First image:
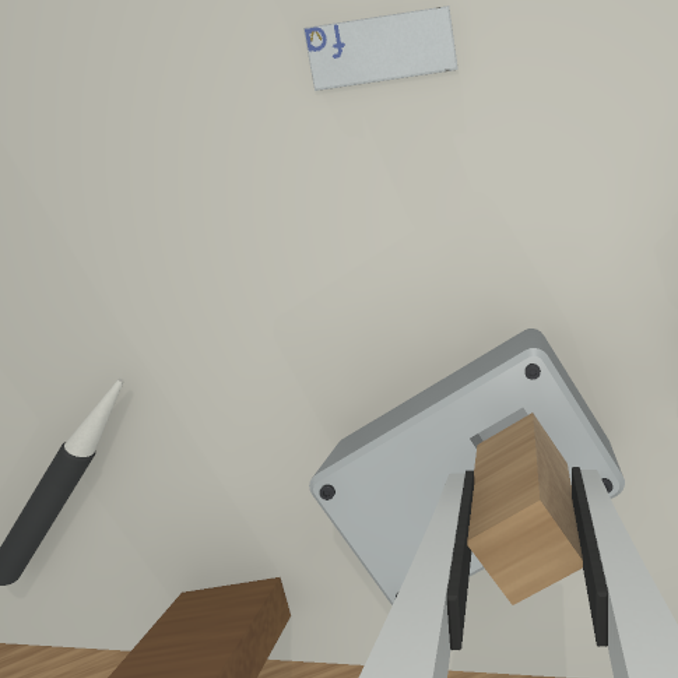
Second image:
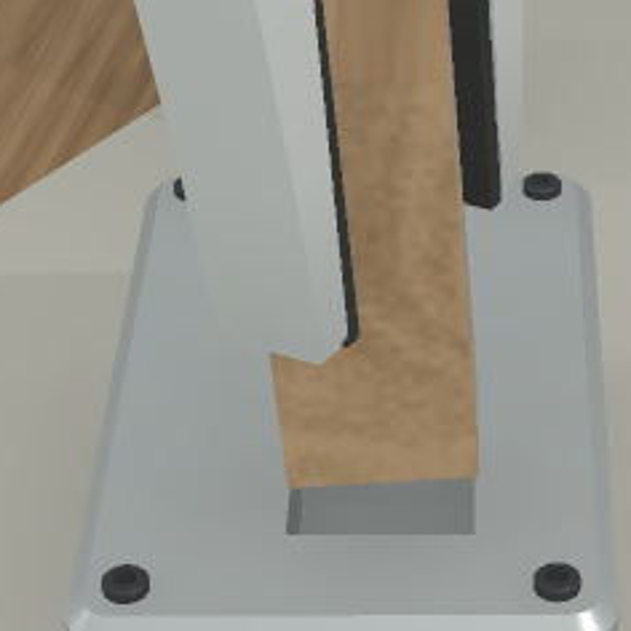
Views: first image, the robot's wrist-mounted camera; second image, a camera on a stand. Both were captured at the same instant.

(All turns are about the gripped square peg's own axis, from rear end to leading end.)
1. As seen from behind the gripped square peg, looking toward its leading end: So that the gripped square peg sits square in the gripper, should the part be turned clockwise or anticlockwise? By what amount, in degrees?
Clockwise, 31°
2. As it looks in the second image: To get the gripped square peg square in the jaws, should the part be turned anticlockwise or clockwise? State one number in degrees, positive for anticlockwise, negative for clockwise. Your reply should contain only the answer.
-31
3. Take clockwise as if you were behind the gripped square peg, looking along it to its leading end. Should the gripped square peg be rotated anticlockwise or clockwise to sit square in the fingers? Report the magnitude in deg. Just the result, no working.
Clockwise, 31°
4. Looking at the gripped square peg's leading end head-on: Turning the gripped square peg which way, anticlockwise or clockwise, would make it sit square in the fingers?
Anticlockwise
